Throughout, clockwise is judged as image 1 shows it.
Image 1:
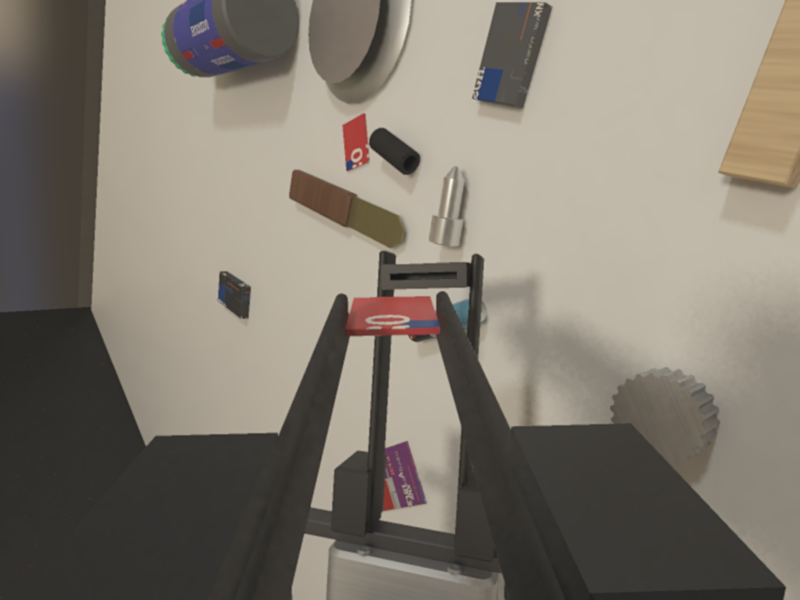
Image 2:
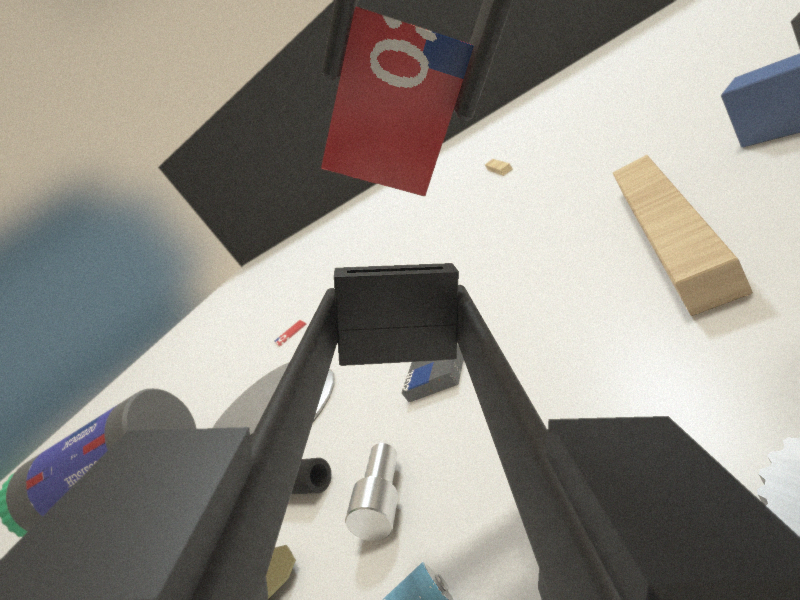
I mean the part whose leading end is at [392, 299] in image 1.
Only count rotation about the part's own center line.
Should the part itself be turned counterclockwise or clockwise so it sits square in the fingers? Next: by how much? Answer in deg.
0°

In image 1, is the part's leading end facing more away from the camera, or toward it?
Away
